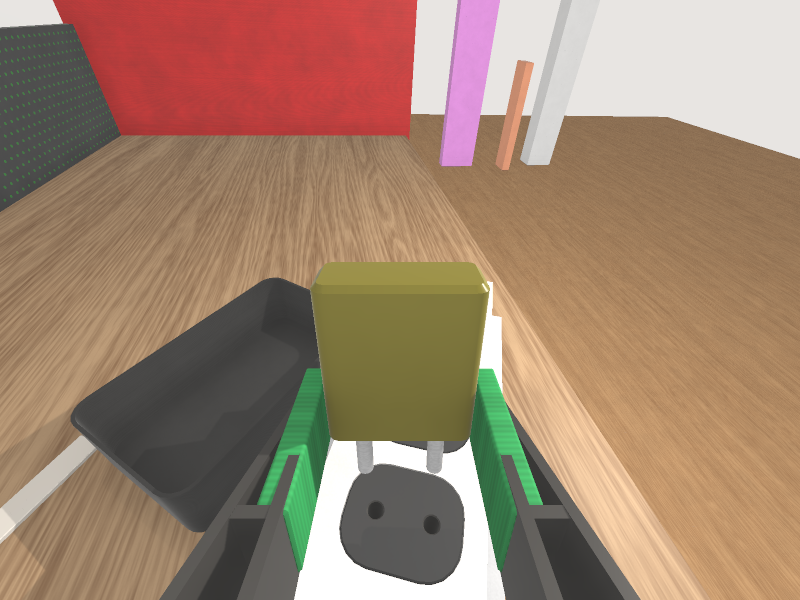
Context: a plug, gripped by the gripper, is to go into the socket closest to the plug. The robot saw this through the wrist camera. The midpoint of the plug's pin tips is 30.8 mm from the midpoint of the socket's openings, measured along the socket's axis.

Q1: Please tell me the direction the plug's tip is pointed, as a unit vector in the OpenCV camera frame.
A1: [0.00, 0.88, 0.47]
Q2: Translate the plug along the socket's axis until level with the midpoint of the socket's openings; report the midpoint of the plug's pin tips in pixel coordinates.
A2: (395,510)
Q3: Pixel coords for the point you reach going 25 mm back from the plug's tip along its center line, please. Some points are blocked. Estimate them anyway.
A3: (399,400)
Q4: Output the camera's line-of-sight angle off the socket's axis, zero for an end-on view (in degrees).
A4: 19
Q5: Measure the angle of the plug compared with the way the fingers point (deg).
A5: 90
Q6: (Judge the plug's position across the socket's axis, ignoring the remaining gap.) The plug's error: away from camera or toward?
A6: Away from the camera.
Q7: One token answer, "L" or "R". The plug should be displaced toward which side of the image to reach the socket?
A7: R
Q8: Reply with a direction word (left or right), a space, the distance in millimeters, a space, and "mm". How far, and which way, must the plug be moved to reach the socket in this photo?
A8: right 2.7 mm
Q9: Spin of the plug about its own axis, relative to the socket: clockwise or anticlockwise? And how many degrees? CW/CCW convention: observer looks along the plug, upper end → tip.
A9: 12° anticlockwise
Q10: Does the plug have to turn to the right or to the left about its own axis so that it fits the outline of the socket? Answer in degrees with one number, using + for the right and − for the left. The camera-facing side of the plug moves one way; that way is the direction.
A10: -12
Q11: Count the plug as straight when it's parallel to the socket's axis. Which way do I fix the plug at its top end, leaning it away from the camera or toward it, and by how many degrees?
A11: Toward the camera, 11°
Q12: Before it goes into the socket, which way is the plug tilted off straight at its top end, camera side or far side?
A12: Far side
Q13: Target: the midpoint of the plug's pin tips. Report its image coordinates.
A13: (399,467)
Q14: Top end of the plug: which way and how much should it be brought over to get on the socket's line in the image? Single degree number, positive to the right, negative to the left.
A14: 4°
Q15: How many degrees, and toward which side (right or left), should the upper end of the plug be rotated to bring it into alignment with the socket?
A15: 4° to the right
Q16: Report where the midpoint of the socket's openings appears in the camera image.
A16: (403,517)
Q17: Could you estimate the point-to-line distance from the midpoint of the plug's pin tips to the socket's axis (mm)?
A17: 3.1
